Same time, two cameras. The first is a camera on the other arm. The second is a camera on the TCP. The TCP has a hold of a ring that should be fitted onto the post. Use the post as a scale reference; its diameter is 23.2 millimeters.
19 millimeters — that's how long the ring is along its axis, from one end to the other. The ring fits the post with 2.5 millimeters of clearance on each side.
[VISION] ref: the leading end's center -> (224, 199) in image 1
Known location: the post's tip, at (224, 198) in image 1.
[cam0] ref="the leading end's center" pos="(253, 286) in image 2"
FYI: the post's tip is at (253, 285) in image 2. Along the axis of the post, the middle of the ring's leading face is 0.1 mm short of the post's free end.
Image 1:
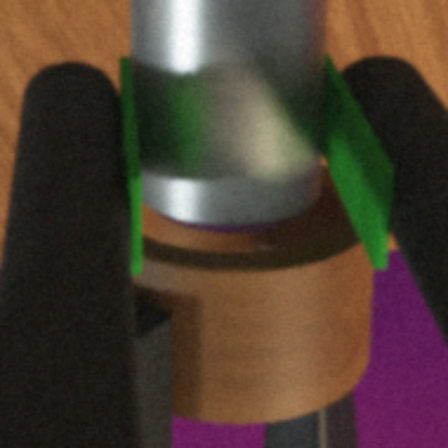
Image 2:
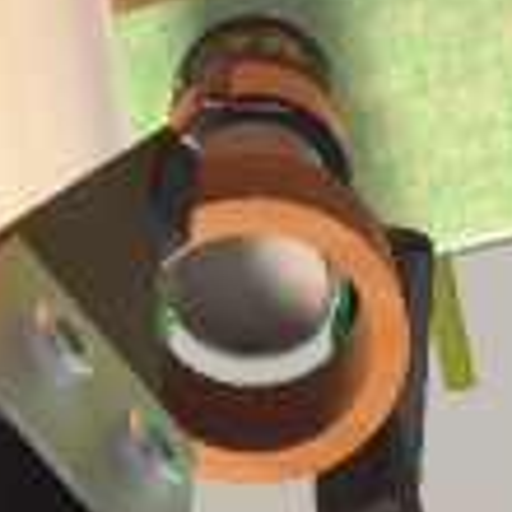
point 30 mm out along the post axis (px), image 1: (221, 409)
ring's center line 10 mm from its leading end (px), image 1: (223, 272)
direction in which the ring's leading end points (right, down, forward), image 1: [-0.02, -0.97, -0.26]
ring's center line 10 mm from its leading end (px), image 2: (253, 316)
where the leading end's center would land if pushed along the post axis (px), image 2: (253, 285)
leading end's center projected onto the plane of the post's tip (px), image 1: (224, 198)

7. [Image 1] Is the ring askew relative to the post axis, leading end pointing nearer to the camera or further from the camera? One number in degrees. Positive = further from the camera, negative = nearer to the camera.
0

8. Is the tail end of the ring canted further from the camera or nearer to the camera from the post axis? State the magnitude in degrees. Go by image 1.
0 degrees
